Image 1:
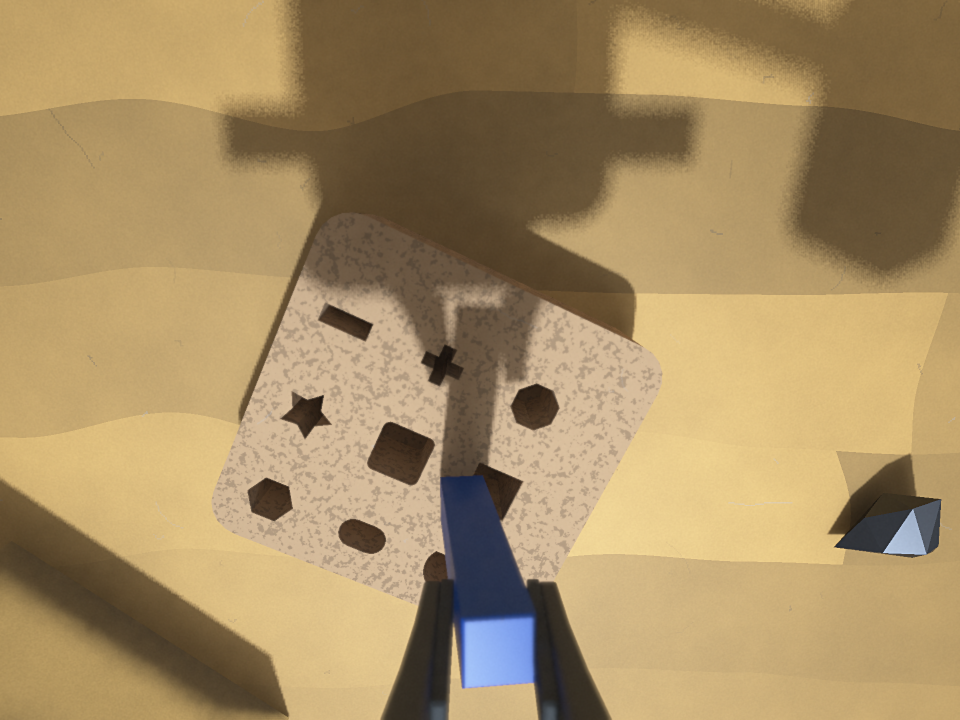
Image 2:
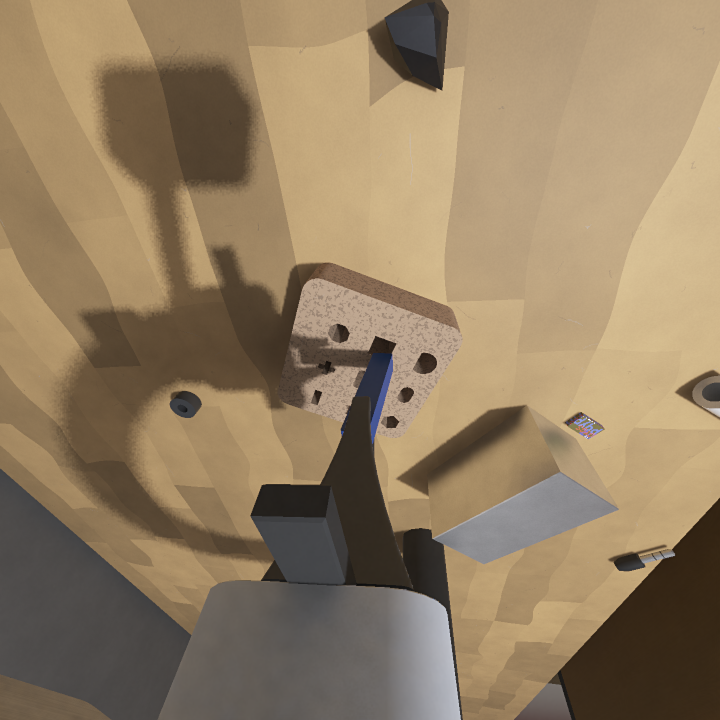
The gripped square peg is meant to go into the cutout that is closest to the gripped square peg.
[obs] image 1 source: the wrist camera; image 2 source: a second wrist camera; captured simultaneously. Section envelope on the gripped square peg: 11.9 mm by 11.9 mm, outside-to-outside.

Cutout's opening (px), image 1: x=491, y=492
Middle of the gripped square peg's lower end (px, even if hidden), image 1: x=461, y=496
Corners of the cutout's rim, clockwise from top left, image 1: x=479, y=462, x=523, y=481, x=502, y=521, x=459, y=503
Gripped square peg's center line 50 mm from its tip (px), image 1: x=483, y=584
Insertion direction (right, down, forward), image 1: [-0.02, -0.23, 0.97]
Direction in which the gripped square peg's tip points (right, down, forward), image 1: [-0.12, -0.11, 0.99]
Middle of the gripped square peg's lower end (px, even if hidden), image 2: x=383, y=361
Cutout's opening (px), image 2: x=381, y=348
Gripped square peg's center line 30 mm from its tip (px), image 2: x=374, y=387
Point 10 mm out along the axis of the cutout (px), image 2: x=380, y=357
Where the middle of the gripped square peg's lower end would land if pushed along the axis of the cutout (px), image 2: x=383, y=360
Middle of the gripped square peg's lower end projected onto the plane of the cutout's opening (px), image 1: x=461, y=494
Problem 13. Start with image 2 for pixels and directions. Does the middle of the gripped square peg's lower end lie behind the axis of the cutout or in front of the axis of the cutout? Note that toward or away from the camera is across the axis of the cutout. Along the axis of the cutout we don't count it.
Behind
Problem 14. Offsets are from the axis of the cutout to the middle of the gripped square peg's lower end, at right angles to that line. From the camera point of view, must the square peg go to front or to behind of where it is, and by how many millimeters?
To front, 8 mm
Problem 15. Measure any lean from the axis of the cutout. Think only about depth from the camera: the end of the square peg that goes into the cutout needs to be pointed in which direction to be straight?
Toward the camera
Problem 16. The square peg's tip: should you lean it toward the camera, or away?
toward
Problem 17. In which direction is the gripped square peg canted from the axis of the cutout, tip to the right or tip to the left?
Right
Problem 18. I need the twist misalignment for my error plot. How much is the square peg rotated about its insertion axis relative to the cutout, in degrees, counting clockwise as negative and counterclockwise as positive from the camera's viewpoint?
25°
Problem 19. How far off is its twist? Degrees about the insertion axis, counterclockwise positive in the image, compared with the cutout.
+25
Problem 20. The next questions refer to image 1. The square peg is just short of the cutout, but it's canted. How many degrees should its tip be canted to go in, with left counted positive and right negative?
-6°
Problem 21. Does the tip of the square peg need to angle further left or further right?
Further right
